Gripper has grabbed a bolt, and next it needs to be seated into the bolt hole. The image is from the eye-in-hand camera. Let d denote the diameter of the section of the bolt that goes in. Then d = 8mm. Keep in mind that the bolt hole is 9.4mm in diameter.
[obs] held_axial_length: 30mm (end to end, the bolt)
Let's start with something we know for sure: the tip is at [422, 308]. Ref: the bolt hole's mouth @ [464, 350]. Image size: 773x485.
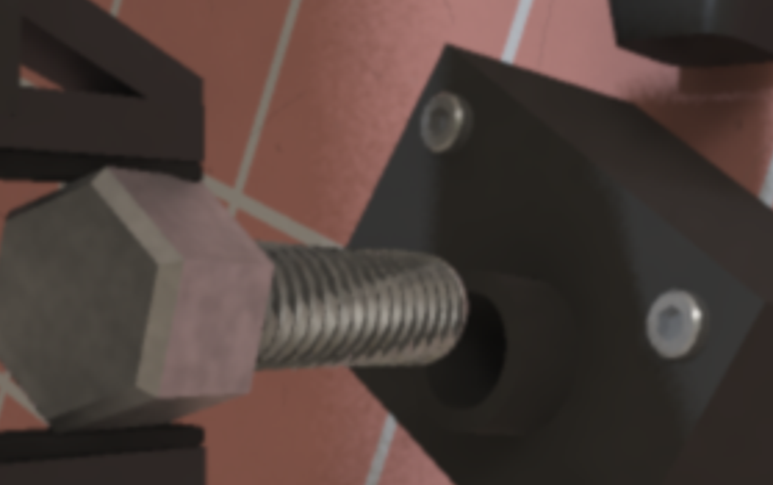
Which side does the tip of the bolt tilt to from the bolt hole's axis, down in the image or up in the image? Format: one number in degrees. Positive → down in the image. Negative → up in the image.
-4.1

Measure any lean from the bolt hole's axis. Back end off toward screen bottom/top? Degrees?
Toward screen bottom, 4.1°

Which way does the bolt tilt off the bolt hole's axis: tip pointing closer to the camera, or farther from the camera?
farther

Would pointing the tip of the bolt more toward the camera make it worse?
No

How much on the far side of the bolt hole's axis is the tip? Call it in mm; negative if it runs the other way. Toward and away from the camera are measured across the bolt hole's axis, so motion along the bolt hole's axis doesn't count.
-7.0

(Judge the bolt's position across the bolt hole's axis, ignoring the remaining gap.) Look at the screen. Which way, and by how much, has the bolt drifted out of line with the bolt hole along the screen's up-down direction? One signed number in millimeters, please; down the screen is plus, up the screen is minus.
-2.7 mm

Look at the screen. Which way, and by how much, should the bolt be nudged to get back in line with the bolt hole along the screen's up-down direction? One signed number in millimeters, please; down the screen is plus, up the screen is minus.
+2.7 mm

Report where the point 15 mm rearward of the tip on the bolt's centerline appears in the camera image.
[271, 305]

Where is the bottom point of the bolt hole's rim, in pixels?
[456, 409]

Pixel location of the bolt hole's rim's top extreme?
[472, 291]

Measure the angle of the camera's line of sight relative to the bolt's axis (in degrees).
36.2

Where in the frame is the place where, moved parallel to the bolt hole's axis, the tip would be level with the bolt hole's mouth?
[531, 323]

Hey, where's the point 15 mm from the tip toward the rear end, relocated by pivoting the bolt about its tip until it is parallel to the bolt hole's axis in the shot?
[232, 283]

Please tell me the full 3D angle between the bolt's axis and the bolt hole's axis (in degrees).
14.4
